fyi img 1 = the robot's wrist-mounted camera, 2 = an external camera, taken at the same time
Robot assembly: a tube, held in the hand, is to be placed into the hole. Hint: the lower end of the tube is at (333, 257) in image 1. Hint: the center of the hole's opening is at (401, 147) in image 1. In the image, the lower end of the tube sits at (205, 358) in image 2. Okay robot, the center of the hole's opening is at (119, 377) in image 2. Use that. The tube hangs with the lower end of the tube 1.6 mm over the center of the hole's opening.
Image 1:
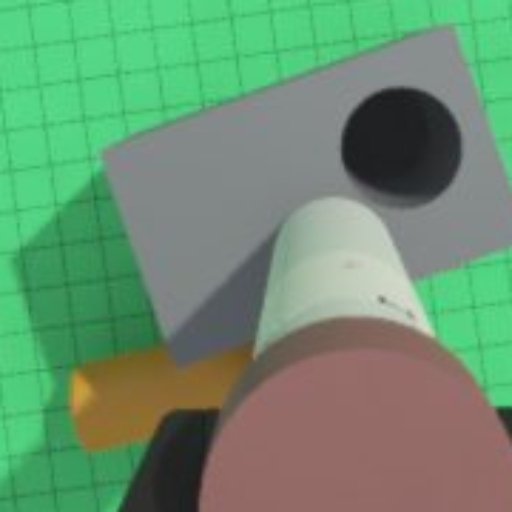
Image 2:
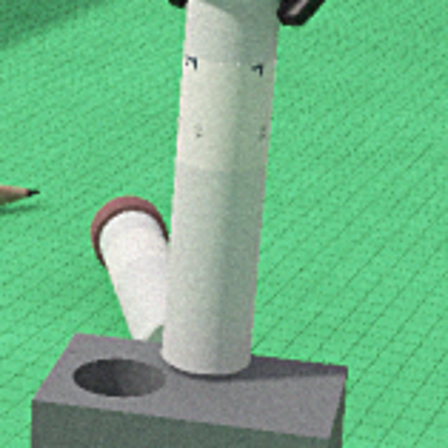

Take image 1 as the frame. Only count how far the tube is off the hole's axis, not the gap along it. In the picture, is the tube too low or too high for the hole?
It's too low in the picture.
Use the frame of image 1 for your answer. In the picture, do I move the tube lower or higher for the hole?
Move it higher in the picture.
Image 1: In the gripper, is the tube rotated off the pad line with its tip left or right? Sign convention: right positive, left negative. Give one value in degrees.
2
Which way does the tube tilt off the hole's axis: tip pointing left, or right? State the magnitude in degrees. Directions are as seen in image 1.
1 degree right
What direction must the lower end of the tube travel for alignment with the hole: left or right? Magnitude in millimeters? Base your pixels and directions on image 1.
14.8 mm right
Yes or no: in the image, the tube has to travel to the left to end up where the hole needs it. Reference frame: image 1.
No
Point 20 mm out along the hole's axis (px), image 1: (412, 156)
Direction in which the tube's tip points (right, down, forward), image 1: [0.02, 0.02, 1.00]
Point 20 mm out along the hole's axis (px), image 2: (122, 311)
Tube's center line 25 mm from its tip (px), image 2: (212, 277)
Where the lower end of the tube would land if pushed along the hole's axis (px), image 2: (205, 364)
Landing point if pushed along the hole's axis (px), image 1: (333, 255)
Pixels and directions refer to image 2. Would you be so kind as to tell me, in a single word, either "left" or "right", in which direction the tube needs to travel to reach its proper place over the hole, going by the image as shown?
left
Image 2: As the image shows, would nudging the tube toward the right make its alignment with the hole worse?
Yes
